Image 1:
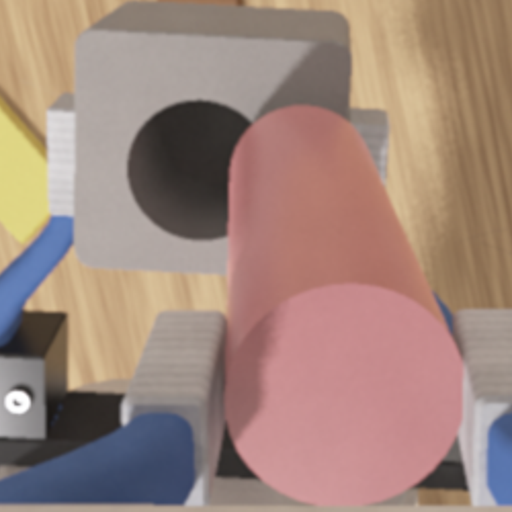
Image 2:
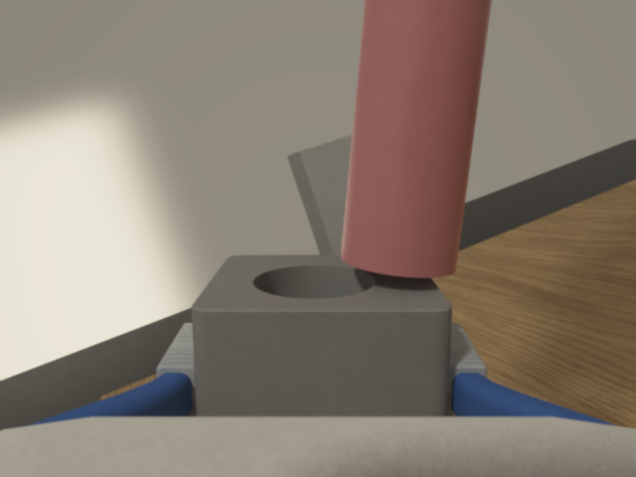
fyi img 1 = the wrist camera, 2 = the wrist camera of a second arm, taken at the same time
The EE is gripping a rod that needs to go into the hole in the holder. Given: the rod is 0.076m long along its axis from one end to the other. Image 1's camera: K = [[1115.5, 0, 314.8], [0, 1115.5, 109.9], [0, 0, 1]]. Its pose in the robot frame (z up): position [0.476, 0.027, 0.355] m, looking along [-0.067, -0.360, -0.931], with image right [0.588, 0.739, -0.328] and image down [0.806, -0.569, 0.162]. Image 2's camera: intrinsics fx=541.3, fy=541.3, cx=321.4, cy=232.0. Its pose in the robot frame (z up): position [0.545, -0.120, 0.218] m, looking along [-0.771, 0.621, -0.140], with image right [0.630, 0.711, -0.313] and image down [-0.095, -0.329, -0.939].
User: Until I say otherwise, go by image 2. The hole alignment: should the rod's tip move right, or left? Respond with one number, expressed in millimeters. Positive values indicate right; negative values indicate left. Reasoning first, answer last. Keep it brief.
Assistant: Tip at x=397, y=262, hole at x=313, y=280
Gap along the axis ≈ 3.3 mm
Pushed straight in, it lands at x=397, y=278
Its miss has a component of 83.3 px right
Scale that way ≈ 5.07 px/mm
Offset = 83.3 / 5.07 = 16.4 mm
Final answer: -16.4
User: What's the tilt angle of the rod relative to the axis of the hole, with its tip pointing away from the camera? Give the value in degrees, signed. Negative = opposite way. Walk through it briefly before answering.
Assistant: Tip at x=397, y=262
30 mm back along its center line: x=415, y=107
If it were straight, that would be at x=401, y=106
The difference has a component of 0.2 px away from the camera
At about 0.55 px/mm, that's 0.2 / 0.55 = 0.4 mm
Its rear end leans asin(0.4 / 30) = 1° that way, so its tip points toward the camera
Final answer: -1
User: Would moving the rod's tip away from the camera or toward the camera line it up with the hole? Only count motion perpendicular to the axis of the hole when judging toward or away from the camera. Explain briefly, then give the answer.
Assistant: Image 2: tip at x=397, y=262, hole at x=313, y=280
Image 1: tip at x=301, y=174, hole at x=199, y=171
Let g be the gap along the axis, d the offset away from image 2's camera, and s the offset to the right in image 2
s ≈ 16.4 mm
In image 2 it looks 3.5 mm out along the axis: 0.96 g + 0.27 d - 0.02 s = 3.5
In image 1 it looks -5.8 mm out along the axis: 0.3 g - 0.91 d - 0.28 s = -5.8
Solving: g = 3.3 mm, d = 2.4 mm
Final answer: Toward
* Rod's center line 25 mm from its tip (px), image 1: x=311, y=224
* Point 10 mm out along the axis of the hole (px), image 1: x=192, y=189
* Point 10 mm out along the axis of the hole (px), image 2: x=313, y=230
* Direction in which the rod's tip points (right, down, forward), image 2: [-0.09, 0.98, 0.17]
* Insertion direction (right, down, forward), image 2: [0.00, 0.98, 0.18]
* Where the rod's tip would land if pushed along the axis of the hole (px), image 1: x=302, y=169
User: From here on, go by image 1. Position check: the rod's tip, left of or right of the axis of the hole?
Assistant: Right
